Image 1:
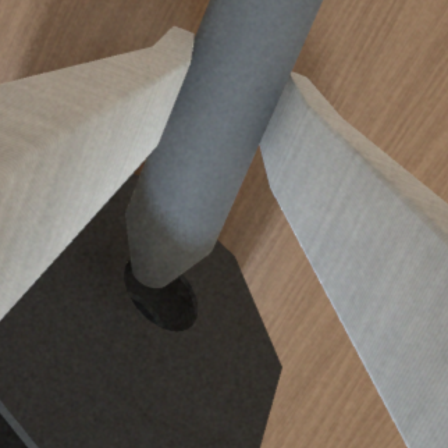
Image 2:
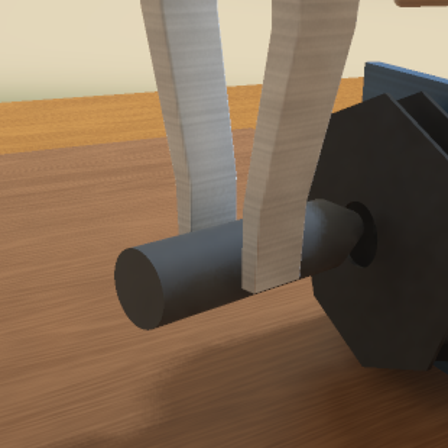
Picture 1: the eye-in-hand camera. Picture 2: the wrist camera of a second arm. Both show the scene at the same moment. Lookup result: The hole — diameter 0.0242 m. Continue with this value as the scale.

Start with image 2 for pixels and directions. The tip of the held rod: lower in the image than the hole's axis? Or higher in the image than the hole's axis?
Higher

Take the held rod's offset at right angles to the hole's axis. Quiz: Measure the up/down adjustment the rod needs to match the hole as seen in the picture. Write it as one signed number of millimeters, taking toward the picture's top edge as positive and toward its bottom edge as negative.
-3.5 mm

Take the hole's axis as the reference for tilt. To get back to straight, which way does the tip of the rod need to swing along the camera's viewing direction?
Toward the camera

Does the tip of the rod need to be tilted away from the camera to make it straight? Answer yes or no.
no

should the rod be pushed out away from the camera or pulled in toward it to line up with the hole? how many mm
pushed out away from the camera, 9.7 mm

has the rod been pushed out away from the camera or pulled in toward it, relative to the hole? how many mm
pulled in toward the camera, 9.7 mm

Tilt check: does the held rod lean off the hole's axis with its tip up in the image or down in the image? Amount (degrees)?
Up, 6°

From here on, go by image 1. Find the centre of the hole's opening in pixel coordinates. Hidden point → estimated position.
(161, 289)

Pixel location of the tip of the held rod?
(151, 272)

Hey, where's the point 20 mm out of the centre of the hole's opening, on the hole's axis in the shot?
(203, 237)

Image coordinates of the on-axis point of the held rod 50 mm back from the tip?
(224, 98)

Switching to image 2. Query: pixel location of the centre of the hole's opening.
(357, 234)

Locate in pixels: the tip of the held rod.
(352, 225)

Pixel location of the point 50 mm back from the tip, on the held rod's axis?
(243, 257)

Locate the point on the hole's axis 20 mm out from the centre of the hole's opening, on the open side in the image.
(310, 241)

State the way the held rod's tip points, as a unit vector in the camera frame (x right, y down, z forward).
[0.70, -0.21, 0.68]

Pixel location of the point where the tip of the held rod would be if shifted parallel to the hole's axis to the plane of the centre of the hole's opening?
(371, 222)

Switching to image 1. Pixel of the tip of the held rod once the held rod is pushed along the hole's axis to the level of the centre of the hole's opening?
(134, 294)

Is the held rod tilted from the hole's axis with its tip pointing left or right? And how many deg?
Right, 13°

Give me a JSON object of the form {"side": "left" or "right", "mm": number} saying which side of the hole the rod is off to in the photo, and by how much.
{"side": "left", "mm": 4.9}

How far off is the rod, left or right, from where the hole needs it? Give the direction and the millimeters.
4.9 mm left

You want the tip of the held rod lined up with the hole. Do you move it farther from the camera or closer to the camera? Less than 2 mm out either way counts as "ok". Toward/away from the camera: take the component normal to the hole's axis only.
Farther
